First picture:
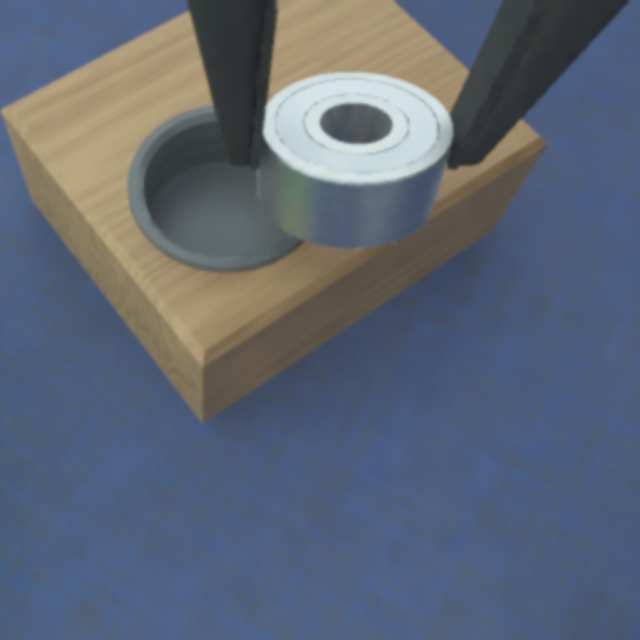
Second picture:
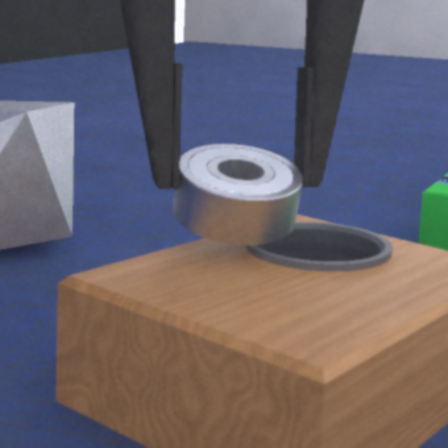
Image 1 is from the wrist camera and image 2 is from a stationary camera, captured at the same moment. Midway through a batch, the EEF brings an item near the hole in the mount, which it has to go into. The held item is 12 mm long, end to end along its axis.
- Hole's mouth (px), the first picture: (226, 182)
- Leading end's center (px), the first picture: (345, 189)
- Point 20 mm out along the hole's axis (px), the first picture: (230, 88)
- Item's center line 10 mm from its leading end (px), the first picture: (354, 132)
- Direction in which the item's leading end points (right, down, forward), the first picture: [0.03, 0.54, 0.84]
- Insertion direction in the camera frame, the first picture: [0.00, 0.32, 0.95]
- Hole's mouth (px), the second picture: (319, 241)
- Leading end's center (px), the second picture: (234, 213)
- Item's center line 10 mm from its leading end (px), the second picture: (240, 175)
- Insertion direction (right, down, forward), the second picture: [-0.06, 0.99, 0.15]
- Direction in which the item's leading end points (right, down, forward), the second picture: [-0.16, 0.91, 0.37]
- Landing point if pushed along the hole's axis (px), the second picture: (233, 236)
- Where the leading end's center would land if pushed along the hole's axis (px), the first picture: (338, 211)
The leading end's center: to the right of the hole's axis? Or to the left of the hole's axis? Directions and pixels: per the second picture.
Left
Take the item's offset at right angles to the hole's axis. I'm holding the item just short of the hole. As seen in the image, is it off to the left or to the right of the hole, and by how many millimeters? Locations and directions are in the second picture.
To the left, 20.5 mm
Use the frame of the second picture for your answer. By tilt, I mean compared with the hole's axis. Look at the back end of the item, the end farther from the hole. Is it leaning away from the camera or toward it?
Toward it
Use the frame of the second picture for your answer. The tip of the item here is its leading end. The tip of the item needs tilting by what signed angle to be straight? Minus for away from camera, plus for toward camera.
+13°
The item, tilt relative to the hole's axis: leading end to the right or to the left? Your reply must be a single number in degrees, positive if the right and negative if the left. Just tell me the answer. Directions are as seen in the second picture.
-6
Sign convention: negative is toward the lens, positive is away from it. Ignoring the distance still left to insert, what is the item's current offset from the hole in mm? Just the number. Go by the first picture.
-2.9
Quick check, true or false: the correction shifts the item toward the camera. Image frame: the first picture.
False
